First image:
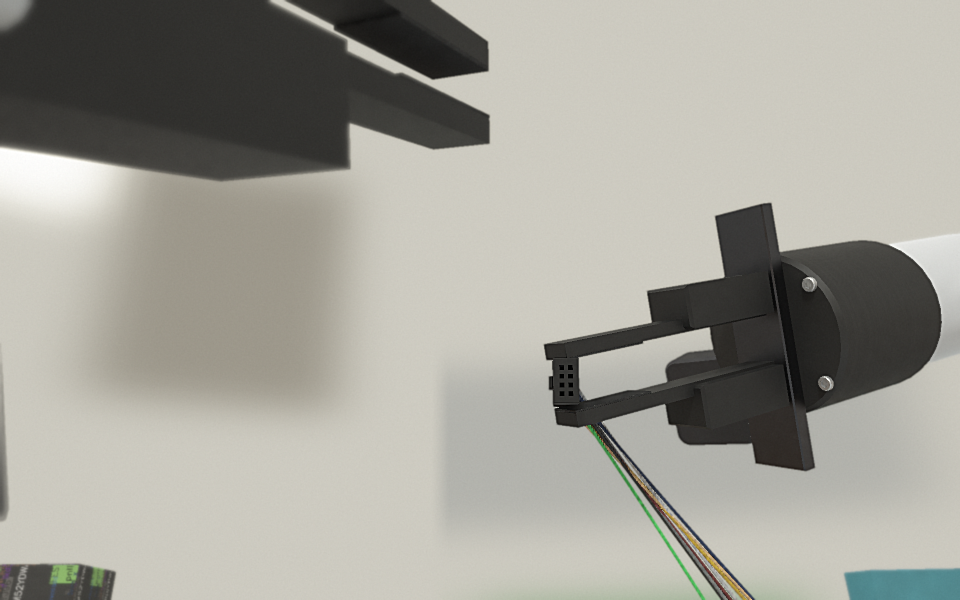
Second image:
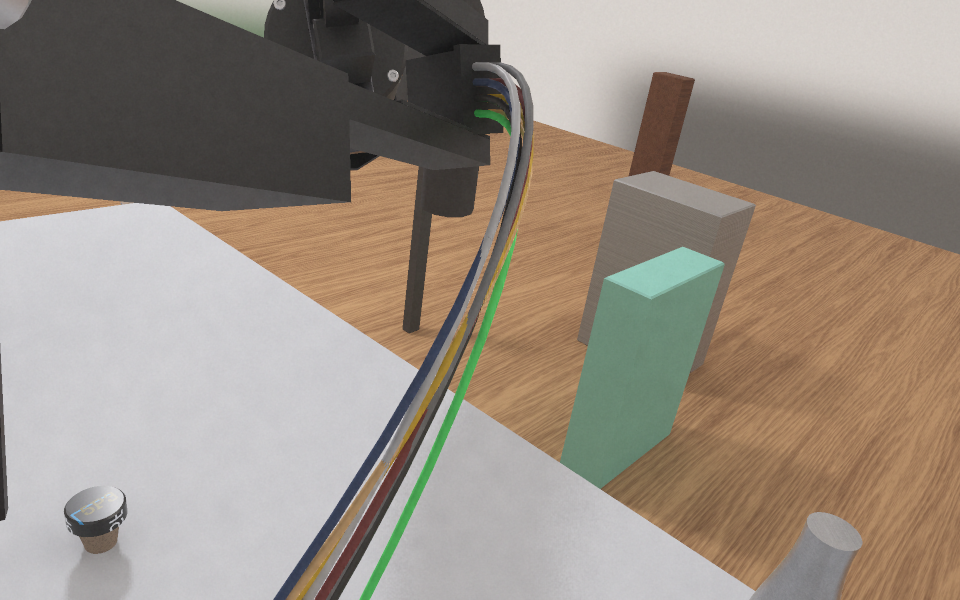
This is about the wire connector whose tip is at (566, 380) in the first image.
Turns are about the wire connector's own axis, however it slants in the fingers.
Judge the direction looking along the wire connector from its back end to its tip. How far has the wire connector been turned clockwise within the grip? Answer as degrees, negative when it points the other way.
-9
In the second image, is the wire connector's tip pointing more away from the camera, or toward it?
Away
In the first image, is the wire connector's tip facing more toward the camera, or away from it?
Toward
